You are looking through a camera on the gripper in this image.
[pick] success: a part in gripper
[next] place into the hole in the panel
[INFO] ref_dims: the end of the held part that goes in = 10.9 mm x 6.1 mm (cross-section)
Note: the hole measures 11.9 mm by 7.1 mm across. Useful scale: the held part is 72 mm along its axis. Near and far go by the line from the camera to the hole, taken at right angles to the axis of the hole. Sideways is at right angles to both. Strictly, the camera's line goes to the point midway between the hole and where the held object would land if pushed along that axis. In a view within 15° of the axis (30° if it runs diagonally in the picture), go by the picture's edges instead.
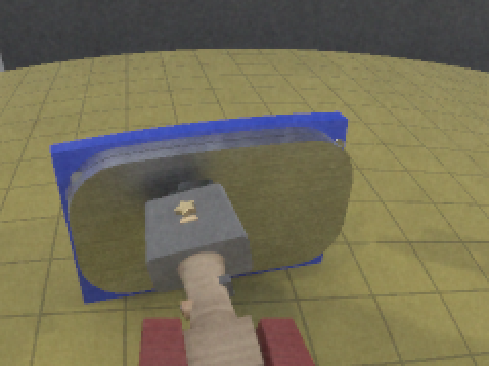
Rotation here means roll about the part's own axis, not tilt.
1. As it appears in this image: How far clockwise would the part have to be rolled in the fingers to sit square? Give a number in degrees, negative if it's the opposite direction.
19.8
